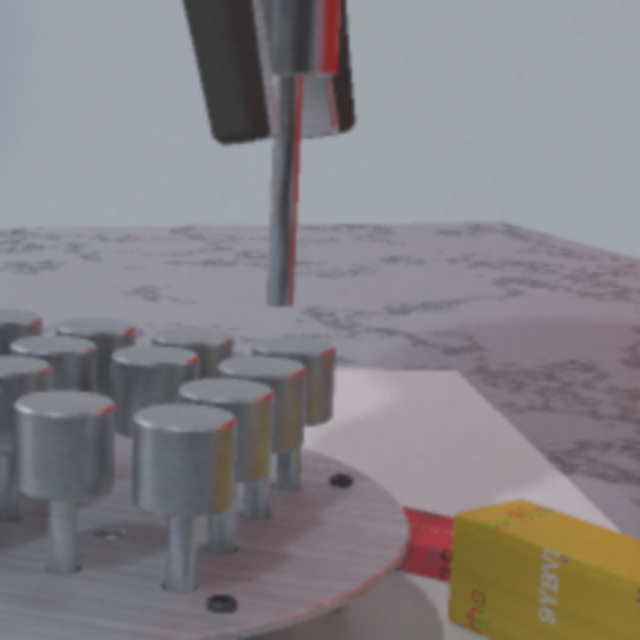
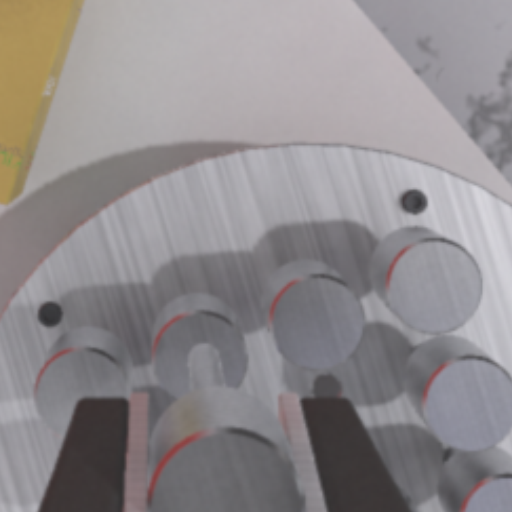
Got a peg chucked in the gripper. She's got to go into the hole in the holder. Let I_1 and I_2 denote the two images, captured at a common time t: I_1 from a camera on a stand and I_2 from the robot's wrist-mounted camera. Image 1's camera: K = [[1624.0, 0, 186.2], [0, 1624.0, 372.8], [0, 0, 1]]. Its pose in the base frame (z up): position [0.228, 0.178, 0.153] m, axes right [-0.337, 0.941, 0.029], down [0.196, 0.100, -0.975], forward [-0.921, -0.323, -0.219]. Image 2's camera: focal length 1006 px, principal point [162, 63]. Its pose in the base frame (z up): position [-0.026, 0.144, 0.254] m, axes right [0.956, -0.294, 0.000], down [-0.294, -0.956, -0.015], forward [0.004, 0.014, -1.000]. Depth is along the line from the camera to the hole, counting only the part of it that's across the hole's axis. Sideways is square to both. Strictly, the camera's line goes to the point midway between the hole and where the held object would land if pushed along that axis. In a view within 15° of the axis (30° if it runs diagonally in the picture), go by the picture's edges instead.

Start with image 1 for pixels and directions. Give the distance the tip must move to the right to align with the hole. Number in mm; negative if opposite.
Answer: -27.3

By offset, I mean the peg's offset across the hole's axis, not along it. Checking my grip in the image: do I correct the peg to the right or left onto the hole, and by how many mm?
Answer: Left, 27.3 mm

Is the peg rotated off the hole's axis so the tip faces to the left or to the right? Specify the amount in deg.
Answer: 0°

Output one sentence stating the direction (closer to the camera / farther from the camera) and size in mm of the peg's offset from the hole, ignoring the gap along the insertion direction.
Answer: The peg is 10.1 mm farther from the camera.

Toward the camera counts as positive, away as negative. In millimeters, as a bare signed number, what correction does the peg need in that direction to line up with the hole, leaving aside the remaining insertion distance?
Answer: 10.1

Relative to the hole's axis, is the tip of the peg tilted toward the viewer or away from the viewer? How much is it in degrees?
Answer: 0°
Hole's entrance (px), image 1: [110, 532]
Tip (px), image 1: [279, 304]
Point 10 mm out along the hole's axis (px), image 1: [111, 475]
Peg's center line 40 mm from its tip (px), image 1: [290, 63]
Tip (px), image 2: [203, 358]
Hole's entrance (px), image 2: [326, 389]
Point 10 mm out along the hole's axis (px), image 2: [335, 406]
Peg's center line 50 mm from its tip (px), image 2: [225, 500]
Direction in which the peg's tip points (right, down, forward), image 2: [0.00, 0.02, 1.00]
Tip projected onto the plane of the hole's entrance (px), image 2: [195, 301]
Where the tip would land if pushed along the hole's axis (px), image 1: [270, 519]

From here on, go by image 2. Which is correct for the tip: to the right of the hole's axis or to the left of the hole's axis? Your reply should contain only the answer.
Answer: Left

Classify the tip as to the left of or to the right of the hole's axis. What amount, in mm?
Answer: Left, 17.2 mm
